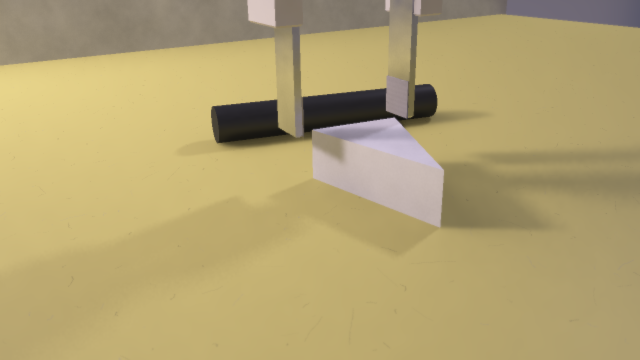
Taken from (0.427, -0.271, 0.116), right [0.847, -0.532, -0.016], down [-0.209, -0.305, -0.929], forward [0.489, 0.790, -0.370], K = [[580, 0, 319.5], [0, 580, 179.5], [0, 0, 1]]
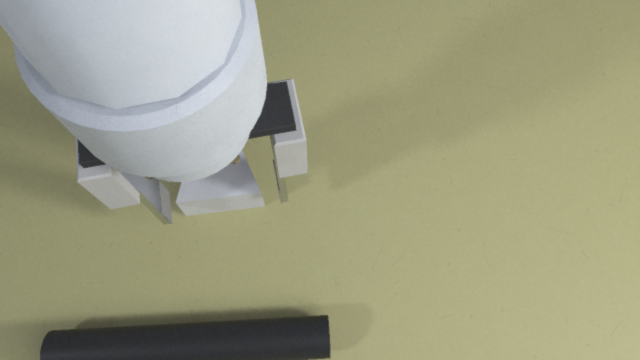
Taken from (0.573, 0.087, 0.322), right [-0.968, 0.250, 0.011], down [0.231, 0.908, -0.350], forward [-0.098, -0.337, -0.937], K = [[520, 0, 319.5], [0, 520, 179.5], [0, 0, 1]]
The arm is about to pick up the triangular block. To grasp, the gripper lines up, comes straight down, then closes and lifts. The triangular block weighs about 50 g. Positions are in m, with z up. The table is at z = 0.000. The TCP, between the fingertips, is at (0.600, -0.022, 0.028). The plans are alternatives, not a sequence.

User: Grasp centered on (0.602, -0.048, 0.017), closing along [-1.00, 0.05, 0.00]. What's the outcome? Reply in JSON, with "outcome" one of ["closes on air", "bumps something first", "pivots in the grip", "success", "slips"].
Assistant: {"outcome": "success"}

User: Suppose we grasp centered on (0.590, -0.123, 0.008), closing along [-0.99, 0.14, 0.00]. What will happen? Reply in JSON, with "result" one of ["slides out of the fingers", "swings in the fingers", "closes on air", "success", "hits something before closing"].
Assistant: {"result": "closes on air"}

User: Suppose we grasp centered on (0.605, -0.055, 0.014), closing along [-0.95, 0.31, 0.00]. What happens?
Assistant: It's held firmly, and lifts cleanly.
